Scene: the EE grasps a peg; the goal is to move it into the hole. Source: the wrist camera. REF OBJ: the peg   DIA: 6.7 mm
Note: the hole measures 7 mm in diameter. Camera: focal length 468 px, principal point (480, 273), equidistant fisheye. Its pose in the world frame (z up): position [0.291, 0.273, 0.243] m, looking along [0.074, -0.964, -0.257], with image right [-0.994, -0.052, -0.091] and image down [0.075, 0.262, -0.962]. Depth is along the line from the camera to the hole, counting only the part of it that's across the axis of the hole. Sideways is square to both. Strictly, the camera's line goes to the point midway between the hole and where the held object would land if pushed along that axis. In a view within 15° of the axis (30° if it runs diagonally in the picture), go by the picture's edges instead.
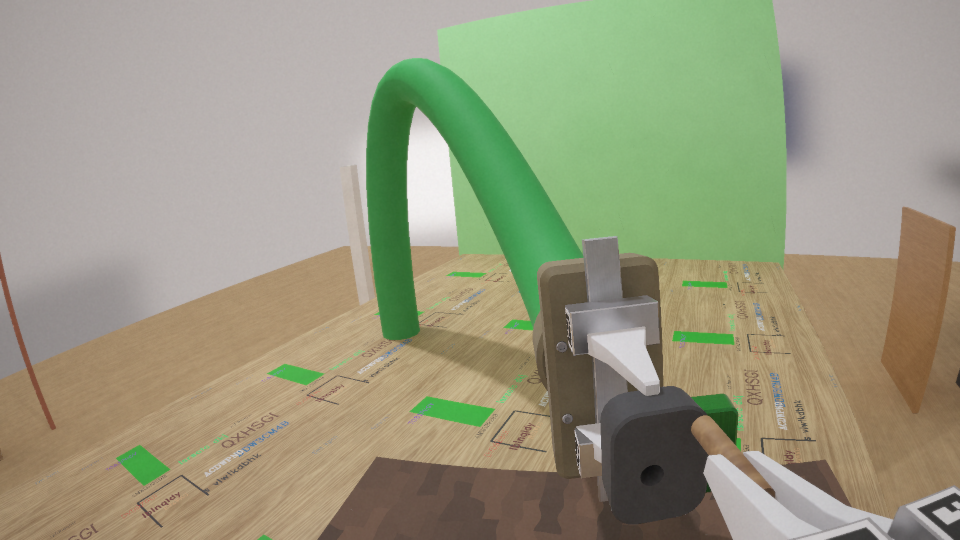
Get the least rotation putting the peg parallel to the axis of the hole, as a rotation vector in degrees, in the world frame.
[5, 0, -3]
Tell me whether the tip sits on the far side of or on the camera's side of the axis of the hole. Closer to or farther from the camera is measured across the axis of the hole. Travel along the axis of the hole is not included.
camera's side
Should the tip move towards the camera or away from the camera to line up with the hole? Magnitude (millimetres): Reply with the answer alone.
away, 5 mm
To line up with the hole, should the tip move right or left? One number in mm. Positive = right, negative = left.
-19
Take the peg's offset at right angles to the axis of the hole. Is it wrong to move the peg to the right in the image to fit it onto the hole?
Yes
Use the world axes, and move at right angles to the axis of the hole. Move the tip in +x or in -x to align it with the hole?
+x
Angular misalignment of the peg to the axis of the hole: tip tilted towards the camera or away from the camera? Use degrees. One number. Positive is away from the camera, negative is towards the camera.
-5.9
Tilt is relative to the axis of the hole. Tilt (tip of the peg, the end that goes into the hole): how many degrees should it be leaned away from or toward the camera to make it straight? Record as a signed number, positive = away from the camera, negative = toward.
5.9°
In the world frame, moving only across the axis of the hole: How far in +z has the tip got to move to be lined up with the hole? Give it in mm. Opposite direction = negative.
-14
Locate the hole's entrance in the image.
(652, 475)
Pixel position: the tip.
(702, 426)
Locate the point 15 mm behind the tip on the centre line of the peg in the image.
(725, 455)
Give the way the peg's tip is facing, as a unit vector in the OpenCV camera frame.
[0.01, -0.19, 0.98]
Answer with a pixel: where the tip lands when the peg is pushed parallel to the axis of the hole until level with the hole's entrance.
(699, 423)
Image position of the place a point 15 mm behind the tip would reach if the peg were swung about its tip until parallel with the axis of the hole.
(723, 450)
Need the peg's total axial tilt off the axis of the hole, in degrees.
6.0 deg
